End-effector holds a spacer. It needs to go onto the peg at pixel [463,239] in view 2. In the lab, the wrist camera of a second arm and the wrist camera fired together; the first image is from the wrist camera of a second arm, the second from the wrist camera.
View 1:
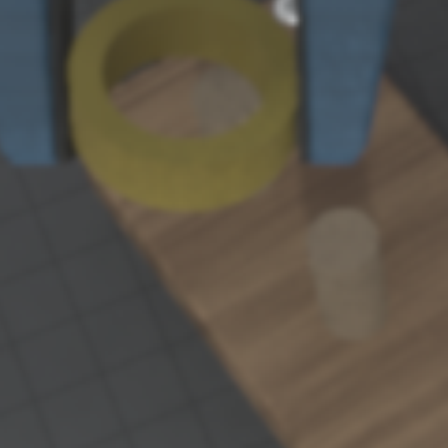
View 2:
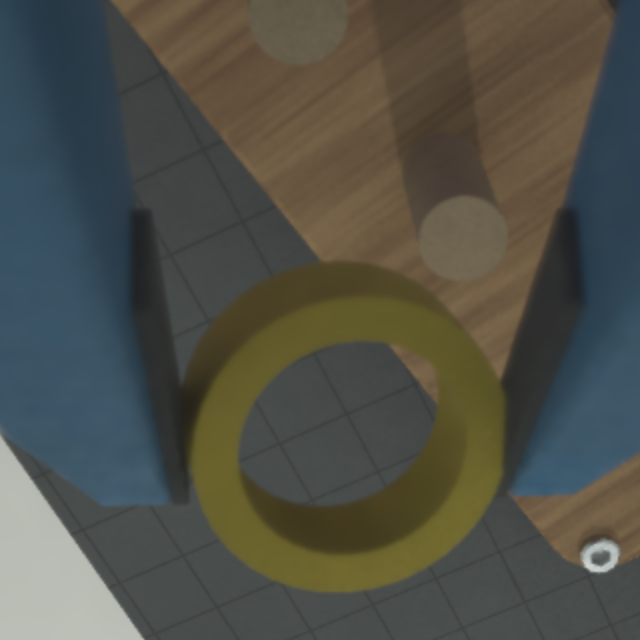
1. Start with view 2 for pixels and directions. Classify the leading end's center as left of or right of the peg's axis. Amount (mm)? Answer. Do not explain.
left, 17.3 mm
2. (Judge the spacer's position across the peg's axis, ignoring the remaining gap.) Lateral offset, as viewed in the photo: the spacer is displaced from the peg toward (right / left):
Left
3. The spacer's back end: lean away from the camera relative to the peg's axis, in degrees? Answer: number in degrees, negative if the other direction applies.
-3.1
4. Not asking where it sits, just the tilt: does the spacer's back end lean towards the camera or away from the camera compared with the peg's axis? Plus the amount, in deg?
towards, 3.1 deg
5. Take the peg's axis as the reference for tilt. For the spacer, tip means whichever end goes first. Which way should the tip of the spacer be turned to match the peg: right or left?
Right
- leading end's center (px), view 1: (185, 120)
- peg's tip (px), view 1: (342, 239)
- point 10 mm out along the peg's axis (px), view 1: (335, 206)
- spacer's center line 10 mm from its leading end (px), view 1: (186, 74)
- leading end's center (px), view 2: (331, 407)
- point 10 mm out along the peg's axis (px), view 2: (474, 273)
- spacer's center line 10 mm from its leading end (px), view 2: (353, 449)
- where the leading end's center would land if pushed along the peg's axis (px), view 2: (316, 258)
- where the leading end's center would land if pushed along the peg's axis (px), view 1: (224, 253)
